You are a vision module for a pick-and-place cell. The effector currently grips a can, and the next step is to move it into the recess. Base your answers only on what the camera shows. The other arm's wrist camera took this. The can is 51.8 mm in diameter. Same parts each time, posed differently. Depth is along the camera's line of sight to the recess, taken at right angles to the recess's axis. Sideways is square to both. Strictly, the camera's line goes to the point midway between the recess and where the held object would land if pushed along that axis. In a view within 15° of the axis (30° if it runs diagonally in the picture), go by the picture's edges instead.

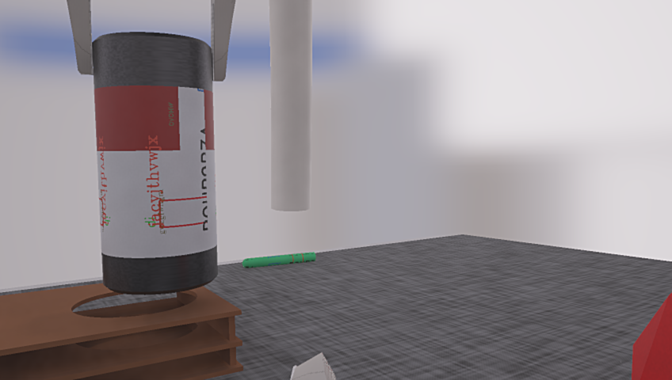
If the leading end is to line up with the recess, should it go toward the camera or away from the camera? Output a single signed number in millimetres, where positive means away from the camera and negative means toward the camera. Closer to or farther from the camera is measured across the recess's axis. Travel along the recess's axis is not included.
17.6
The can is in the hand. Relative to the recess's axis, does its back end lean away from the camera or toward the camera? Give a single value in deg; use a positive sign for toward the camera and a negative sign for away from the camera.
2
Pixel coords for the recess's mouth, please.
(136, 300)
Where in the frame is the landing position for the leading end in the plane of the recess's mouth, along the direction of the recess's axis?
(163, 306)

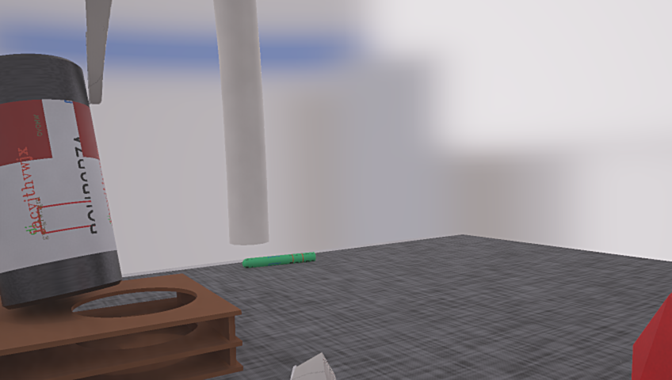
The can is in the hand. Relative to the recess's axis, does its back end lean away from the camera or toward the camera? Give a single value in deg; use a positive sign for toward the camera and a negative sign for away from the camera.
-10
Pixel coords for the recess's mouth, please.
(136, 300)
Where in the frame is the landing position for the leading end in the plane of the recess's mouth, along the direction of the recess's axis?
(66, 308)

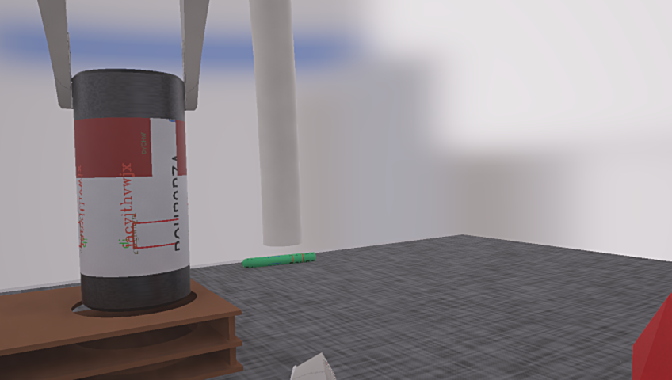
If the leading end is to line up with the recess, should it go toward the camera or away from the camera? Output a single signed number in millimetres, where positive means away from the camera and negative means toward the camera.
-2.9
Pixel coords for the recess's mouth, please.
(136, 300)
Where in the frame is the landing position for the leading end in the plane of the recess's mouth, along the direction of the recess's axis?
(138, 299)

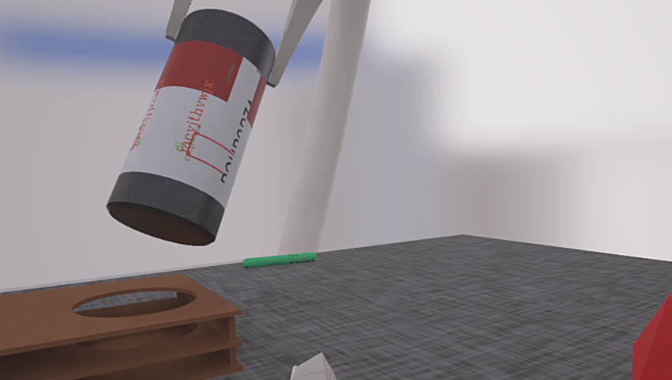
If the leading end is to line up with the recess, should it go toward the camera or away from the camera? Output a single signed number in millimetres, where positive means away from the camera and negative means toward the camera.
19.5
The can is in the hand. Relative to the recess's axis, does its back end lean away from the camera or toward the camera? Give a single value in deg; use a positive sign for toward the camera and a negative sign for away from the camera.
-19
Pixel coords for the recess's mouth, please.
(136, 300)
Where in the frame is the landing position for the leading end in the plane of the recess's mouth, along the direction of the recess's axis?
(163, 307)

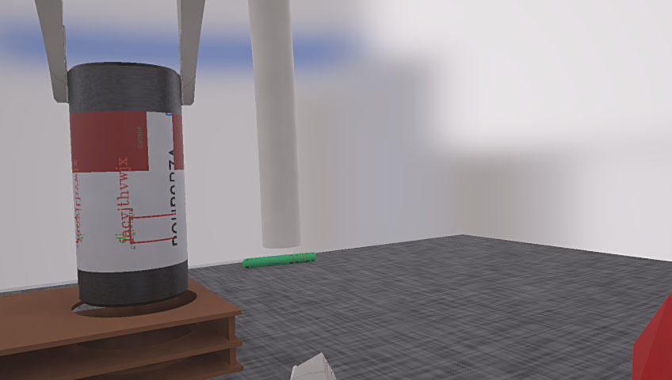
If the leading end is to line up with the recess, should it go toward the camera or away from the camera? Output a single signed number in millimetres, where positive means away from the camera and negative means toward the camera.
-1.3
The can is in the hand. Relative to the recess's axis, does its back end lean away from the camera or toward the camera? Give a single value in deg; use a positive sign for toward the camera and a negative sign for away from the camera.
0
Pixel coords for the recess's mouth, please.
(136, 300)
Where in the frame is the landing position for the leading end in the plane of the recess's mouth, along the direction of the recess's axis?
(135, 300)

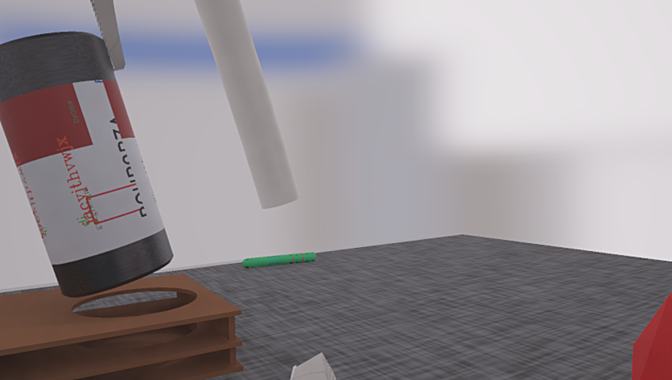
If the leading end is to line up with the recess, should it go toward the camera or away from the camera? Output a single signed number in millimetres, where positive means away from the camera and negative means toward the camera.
8.3
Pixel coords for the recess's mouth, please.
(136, 300)
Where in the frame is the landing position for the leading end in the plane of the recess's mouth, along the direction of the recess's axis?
(122, 306)

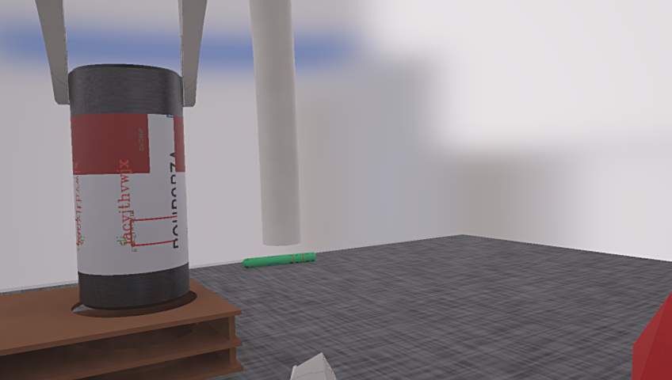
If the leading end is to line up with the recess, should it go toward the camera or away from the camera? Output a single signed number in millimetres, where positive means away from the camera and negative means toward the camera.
0.0
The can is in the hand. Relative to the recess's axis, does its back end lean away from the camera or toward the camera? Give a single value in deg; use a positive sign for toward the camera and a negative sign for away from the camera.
0
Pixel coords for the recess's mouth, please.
(136, 300)
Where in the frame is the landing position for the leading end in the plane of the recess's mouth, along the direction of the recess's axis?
(136, 300)

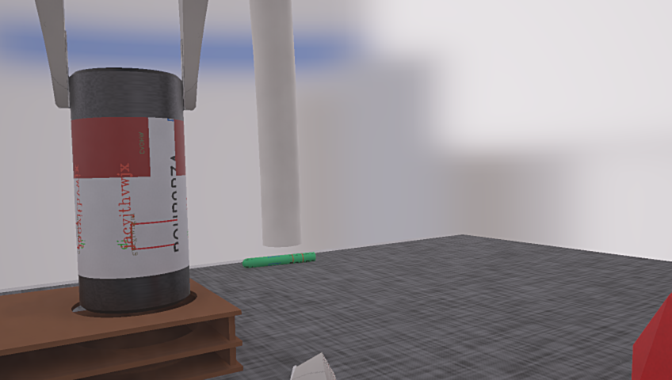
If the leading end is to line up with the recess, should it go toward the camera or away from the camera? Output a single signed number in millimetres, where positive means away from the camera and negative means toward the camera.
0.2
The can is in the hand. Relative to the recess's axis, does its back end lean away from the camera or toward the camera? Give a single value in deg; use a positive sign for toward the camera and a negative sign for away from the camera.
0
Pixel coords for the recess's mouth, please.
(136, 300)
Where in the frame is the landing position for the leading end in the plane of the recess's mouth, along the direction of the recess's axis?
(137, 301)
